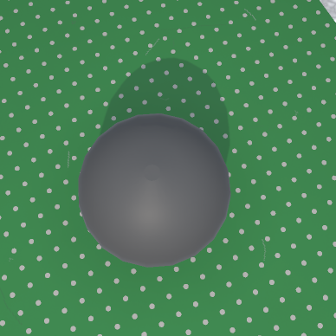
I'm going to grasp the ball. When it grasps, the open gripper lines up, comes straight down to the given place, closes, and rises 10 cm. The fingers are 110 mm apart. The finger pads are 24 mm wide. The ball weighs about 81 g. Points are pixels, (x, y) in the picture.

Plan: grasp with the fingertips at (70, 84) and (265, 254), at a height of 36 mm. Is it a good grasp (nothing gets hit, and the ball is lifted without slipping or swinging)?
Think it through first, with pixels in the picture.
Way in: clear.
The fingers overlap it by 28 mm from their tips.
Width at the pads: 62 mm
Once gripped, the pads press on it about 10° from head-on.
Weight: about 81 g
Center of mass: (154, 189), 10 mm horizontally from the middle of where it's gripped
The pads can hold that.
Answer: Yes.
